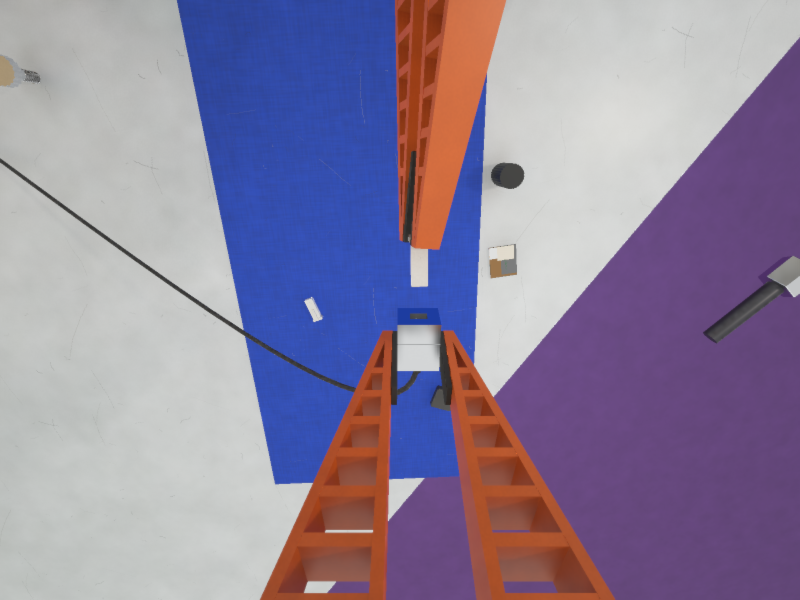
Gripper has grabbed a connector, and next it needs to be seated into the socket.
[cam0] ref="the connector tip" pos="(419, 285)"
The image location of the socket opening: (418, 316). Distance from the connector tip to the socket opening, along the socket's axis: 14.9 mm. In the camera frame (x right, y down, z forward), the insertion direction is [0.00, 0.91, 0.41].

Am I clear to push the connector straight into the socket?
Yes. It's lined up and straight, so guide it straight in.
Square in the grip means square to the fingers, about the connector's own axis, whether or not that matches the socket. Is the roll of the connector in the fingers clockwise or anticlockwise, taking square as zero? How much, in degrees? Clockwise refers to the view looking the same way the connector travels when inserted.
Hard to tell from this view: somewhere between 36° clockwise and 7° clockwise. I'd look again from closer, or from another side.
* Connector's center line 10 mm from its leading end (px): (419, 262)
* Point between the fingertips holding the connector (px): (418, 244)
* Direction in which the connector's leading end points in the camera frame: [0.02, 0.92, 0.38]
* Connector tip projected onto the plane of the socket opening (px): (418, 315)
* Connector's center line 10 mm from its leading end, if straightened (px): (419, 263)
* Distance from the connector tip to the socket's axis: 0.2 mm
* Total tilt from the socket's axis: 2°
